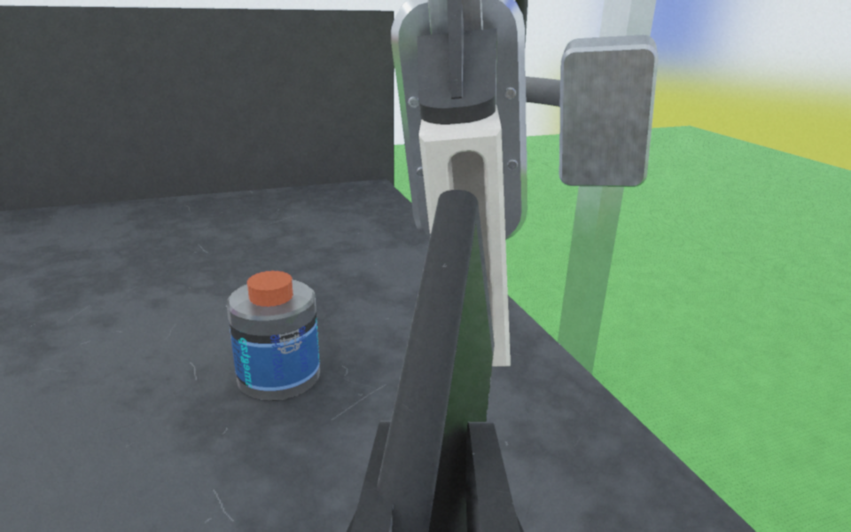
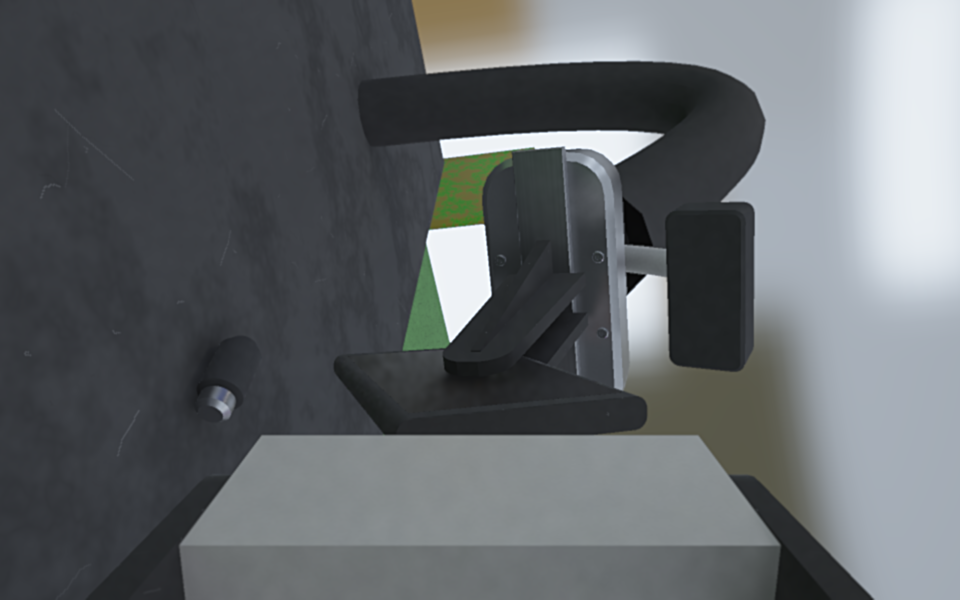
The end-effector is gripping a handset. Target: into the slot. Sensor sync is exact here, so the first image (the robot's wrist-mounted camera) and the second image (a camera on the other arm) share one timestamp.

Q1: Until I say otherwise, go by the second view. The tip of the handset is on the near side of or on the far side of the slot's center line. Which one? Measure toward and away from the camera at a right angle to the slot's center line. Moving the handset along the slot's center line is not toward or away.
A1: far side

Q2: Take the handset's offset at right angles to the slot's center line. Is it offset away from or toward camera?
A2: Away

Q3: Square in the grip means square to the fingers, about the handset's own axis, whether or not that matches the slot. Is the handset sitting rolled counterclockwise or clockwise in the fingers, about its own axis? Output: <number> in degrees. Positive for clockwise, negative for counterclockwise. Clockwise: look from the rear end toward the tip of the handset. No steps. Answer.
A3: -8

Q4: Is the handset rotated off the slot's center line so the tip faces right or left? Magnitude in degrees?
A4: right, 21 deg

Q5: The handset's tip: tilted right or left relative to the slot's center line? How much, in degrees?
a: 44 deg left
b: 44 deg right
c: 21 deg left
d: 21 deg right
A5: d

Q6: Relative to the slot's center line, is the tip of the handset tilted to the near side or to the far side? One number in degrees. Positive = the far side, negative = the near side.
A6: -7

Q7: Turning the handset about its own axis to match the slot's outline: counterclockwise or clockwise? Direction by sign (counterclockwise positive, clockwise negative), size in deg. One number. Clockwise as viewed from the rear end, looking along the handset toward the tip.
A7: -1

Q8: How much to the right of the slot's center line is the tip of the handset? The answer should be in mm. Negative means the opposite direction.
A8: +8.6

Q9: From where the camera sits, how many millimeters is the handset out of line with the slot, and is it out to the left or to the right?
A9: 8.6 mm, to the right

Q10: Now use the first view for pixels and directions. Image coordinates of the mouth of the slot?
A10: [472, 257]

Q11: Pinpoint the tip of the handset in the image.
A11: [470, 282]

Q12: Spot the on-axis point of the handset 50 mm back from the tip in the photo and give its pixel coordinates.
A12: [440, 485]

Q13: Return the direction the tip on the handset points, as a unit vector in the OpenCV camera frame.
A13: [0.16, -0.78, 0.61]

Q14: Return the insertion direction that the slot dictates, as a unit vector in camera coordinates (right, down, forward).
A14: [0.05, -0.52, 0.85]

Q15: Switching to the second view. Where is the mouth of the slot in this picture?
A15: [494, 479]

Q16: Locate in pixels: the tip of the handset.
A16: [530, 425]

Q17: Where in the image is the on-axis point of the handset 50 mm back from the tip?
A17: [462, 385]

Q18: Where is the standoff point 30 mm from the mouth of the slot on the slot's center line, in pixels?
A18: [491, 416]

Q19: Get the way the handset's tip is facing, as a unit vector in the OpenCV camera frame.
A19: [0.33, 0.06, -0.94]

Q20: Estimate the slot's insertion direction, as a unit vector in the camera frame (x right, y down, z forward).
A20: [0.00, 0.23, -0.97]

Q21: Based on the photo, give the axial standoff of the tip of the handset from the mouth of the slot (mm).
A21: 26.8 mm

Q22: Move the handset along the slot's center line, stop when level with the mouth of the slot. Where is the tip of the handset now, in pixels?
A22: [540, 482]

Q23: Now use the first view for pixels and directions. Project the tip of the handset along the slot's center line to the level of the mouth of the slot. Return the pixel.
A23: [468, 231]

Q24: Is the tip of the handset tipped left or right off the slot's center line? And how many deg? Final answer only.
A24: right, 8 deg

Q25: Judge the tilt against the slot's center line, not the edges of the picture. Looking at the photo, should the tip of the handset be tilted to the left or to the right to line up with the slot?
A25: To the left.

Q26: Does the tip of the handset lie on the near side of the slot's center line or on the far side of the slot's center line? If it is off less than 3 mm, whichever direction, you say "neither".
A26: near side

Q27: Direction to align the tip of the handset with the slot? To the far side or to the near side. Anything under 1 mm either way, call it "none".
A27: far side
